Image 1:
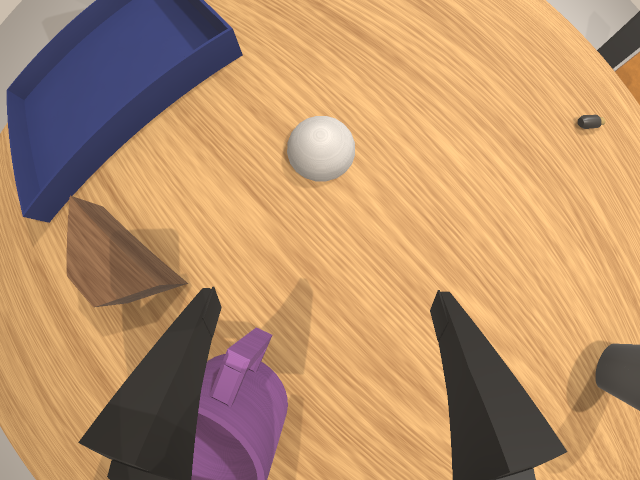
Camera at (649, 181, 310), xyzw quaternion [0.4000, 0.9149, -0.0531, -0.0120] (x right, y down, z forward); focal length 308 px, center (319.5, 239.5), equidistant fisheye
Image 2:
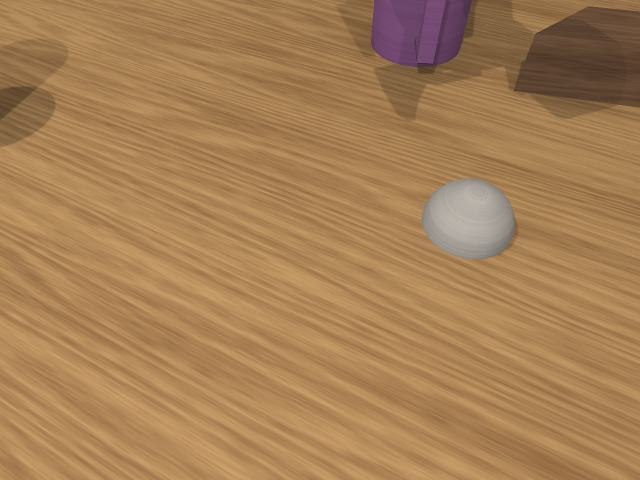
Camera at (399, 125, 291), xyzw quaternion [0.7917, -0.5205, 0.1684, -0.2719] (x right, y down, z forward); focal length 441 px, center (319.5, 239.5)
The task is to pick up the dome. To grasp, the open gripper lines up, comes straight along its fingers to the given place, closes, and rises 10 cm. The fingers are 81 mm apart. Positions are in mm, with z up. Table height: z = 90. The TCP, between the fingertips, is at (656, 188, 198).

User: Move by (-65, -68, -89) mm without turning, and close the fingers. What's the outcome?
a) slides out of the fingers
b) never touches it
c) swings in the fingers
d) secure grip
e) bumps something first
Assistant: a
